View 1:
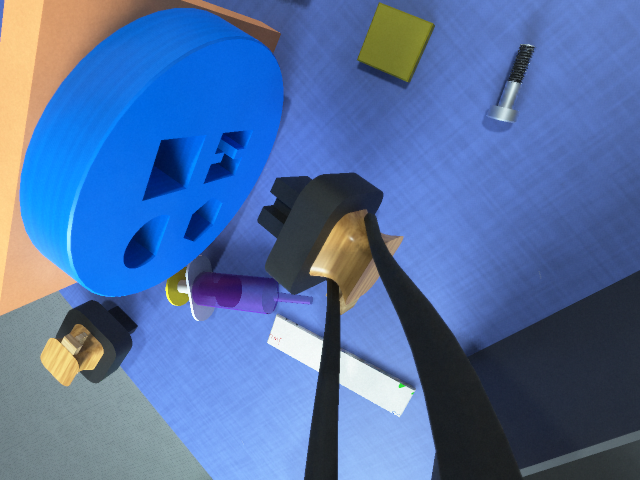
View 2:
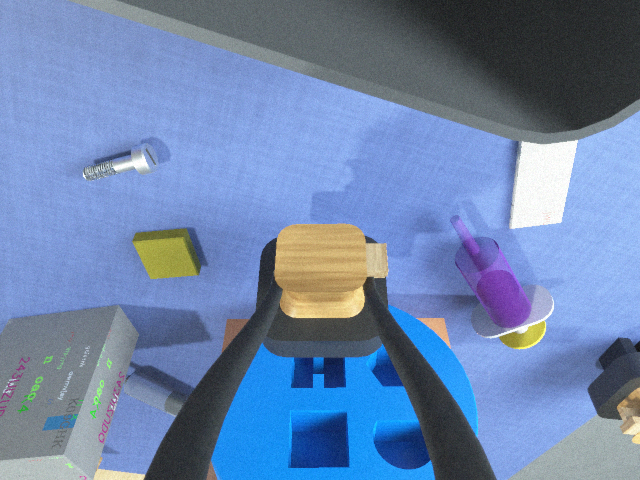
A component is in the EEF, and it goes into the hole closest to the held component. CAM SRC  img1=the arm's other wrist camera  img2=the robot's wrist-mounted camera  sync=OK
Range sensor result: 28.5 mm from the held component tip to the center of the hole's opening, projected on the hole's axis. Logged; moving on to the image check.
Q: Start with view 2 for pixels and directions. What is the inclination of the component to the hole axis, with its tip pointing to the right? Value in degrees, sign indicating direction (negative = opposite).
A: 1.3

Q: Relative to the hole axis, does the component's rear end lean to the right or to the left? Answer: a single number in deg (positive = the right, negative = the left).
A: -1.3

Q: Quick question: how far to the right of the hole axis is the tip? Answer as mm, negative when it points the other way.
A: 2.2

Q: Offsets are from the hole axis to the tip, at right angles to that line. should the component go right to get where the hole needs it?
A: no

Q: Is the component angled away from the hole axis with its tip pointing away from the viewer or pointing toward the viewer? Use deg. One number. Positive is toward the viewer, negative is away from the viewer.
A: -11.9

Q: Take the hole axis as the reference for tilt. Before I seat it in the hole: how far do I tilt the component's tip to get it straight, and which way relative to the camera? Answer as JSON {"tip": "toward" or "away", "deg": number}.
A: {"tip": "toward", "deg": 11.9}

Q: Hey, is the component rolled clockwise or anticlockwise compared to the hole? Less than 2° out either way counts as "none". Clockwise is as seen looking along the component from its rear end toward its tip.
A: none

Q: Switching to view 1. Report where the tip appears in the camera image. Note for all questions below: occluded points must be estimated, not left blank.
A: (281, 197)

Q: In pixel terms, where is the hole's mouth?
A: (229, 155)

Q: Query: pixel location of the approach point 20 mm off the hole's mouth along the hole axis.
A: (267, 181)

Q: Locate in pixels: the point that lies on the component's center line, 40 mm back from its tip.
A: (356, 255)

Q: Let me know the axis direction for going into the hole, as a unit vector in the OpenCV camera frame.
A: [-0.82, -0.55, 0.15]

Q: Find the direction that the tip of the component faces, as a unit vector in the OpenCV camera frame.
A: [-0.74, -0.58, 0.34]

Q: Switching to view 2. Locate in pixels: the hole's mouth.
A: (318, 364)

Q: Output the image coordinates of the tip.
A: (323, 324)

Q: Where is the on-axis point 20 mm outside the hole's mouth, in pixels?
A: (318, 336)

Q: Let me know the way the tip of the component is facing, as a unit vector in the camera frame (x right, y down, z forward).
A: [0.03, 0.58, 0.81]

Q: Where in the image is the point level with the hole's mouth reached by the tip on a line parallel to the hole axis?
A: (323, 364)

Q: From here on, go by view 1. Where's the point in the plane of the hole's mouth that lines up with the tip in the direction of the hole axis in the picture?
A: (226, 160)

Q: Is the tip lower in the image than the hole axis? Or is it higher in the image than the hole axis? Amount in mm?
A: Lower, 2.2 mm

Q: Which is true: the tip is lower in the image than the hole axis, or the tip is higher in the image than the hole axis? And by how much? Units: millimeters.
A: Lower, 2.2 mm
